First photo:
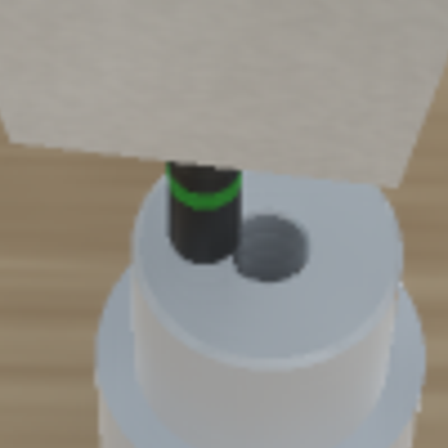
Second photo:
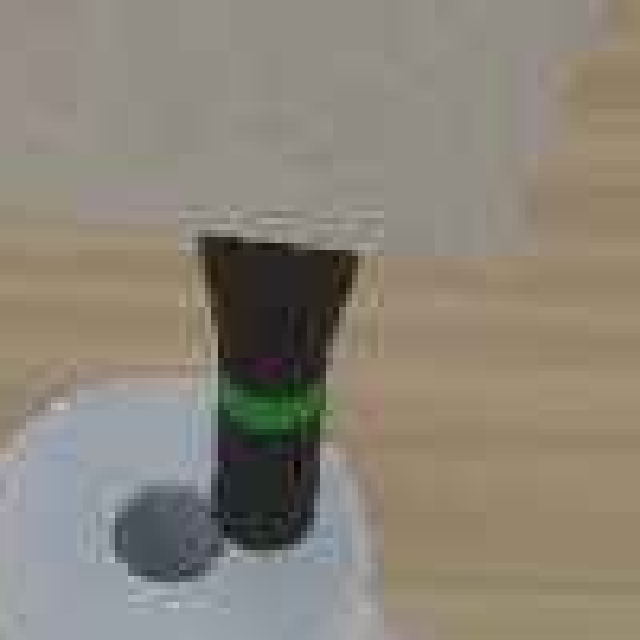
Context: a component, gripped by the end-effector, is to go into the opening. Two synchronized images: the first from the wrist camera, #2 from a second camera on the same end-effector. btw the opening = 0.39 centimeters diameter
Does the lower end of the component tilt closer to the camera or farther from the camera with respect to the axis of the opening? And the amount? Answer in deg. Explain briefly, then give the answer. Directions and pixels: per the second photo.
Lower end at [263, 514]
10 mm back along its center line: [276, 305]
If it were straight, that would be at [273, 330]
The difference has a component of 27.0 px farther from the camera
At about 25.69 px/mm, that's 27.0 / 25.69 = 1.1 mm
Its top leans asin(1.1 / 10) = 6° that way, so its lower end points closer to the camera
Answer: Closer, 6°

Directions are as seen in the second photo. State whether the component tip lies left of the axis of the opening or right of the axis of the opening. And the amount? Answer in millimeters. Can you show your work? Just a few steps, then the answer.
Lower end at [263, 514], opening at [169, 532]
Gap along the axis ≈ 1.1 mm
Pushed straight in, it lands at [262, 533]
Its miss has a component of 93.1 px right
Scale that way ≈ 29.4 px/mm
Offset = 93.1 / 29.4 = 3.2 mm
Answer: Right, 3.2 mm
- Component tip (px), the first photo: [204, 233]
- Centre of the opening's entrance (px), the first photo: [268, 246]
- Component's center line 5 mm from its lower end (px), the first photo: [204, 186]
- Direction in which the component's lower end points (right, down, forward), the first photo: [-0.04, 0.25, 0.97]
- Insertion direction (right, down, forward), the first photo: [-0.05, 0.35, 0.94]
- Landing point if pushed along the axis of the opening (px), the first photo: [204, 246]
